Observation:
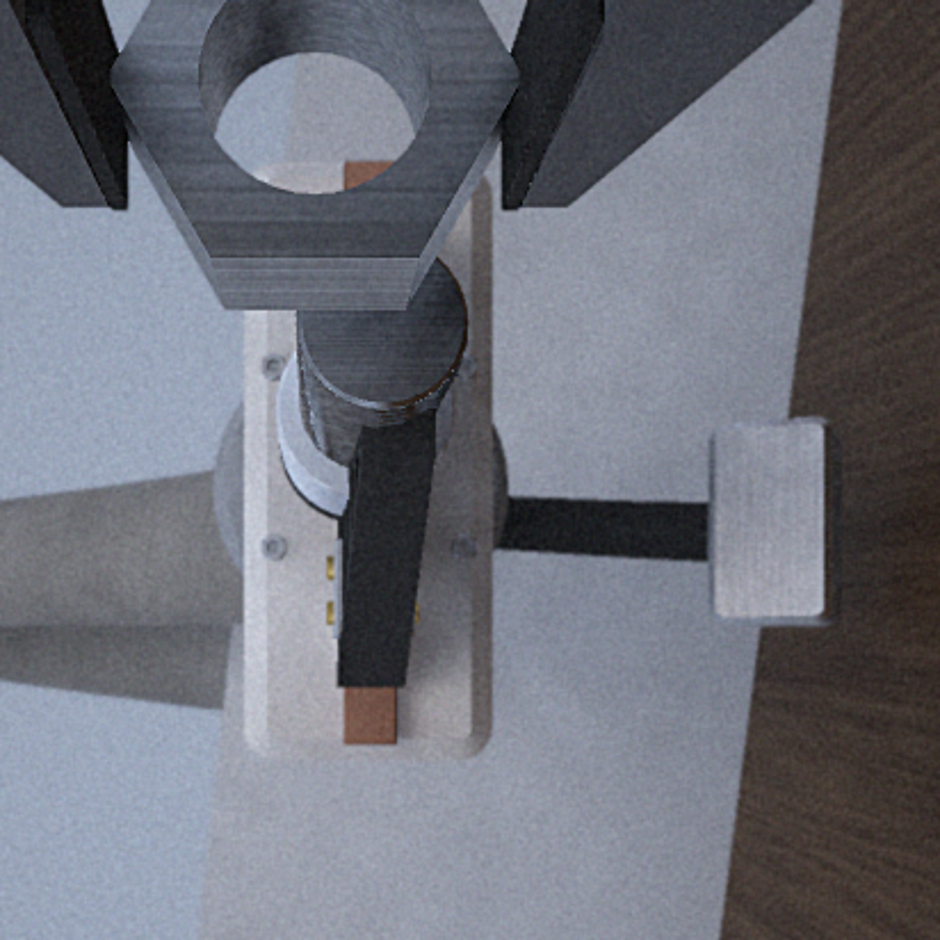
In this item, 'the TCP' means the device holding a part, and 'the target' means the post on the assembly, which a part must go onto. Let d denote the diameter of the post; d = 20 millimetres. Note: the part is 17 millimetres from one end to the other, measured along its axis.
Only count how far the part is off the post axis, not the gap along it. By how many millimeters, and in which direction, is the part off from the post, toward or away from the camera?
13 mm away from the camera
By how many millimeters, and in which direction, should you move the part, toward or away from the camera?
13 mm toward the camera
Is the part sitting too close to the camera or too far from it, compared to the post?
Too far
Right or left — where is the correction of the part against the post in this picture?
Right
